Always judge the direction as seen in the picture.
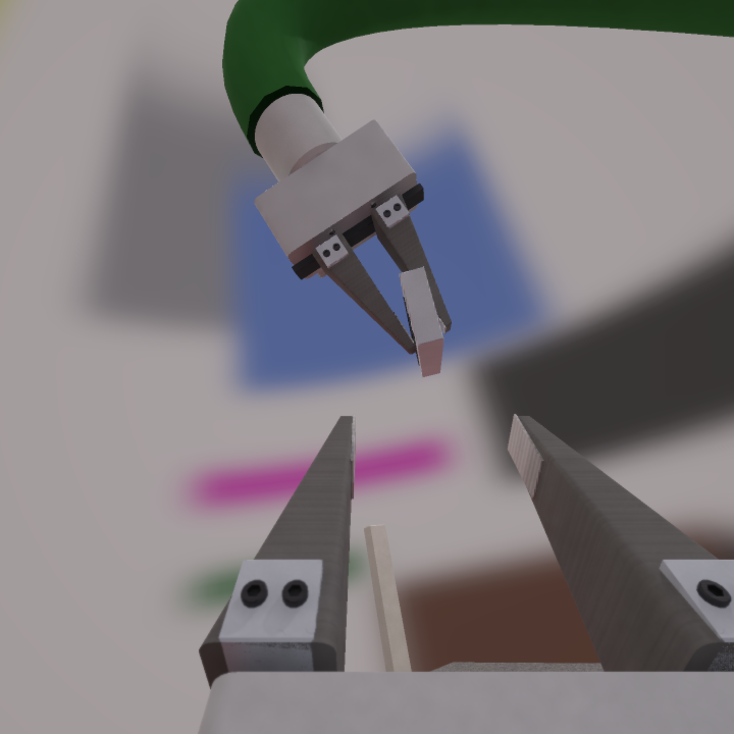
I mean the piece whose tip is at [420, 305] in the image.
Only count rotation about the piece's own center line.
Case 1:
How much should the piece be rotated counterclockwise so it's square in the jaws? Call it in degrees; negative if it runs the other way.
+18.4
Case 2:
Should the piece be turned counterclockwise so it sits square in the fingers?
Yes
